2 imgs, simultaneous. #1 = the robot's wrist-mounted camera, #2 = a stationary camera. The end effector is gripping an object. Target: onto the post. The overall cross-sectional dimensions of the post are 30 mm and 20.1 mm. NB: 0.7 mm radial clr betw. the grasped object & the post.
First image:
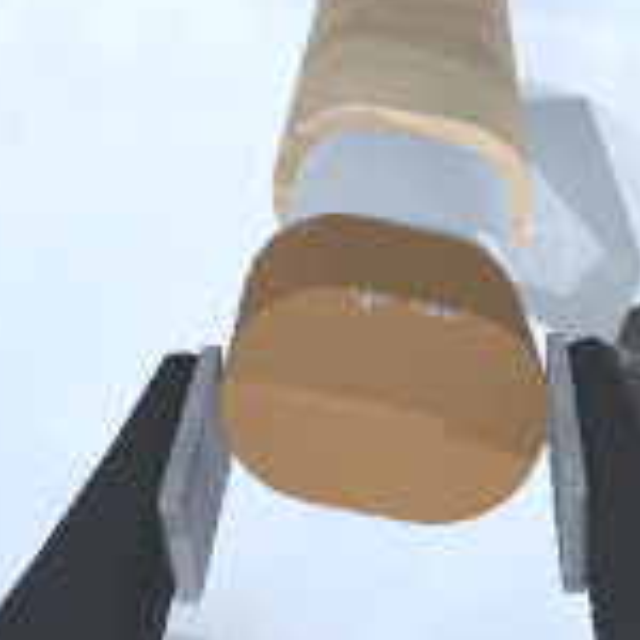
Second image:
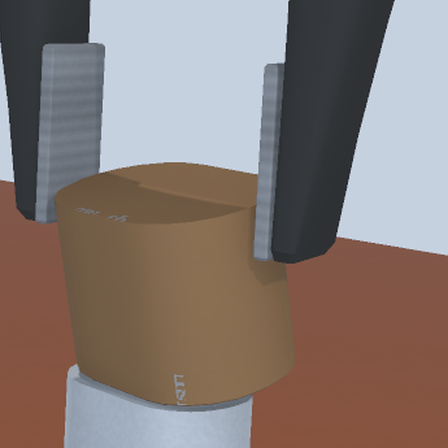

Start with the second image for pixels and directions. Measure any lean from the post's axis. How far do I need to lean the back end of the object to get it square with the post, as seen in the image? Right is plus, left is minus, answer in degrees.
9°
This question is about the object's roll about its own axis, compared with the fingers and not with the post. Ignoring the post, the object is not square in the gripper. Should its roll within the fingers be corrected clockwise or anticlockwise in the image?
Anticlockwise
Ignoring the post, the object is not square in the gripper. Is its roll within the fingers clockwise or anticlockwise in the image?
Clockwise
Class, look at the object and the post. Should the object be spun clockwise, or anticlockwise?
anticlockwise
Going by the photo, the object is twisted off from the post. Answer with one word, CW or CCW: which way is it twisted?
CW
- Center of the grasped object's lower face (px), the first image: (381, 320)
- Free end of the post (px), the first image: (395, 282)
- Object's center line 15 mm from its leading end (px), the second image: (173, 266)
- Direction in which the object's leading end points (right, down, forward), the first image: [-0.05, -0.37, 0.93]
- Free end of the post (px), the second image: (158, 382)
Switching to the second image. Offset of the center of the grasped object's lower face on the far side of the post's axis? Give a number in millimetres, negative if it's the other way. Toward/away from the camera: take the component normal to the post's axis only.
2.2
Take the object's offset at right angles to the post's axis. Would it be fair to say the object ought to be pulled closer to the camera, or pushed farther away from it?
pulled
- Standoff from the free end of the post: 2.8 mm
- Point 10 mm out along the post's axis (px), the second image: (162, 316)
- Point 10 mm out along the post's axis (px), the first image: (393, 325)
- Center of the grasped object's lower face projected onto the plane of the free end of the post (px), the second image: (183, 379)
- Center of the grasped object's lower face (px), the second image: (184, 361)
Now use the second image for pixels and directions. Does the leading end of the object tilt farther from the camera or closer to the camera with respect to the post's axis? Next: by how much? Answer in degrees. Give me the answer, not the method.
7 degrees farther
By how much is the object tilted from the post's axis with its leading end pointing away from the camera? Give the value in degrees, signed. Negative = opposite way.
7
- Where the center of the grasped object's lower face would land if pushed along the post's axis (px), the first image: (382, 308)
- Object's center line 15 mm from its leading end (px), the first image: (384, 367)
